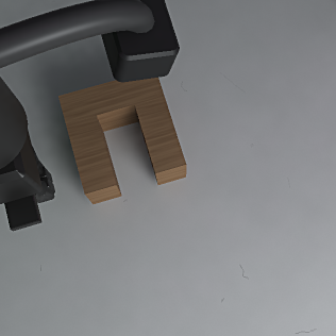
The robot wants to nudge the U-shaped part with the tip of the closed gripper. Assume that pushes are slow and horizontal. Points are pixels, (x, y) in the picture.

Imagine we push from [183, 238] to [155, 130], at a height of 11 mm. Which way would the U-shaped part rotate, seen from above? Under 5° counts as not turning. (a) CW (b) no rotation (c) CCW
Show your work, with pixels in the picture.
In the picture, it goes mostly up.
The center of mass is at [122, 132].
The push's line passes right of the center of mass.
Pushing up, right of the center of mass, turns it counterclockwise.
Answer: c
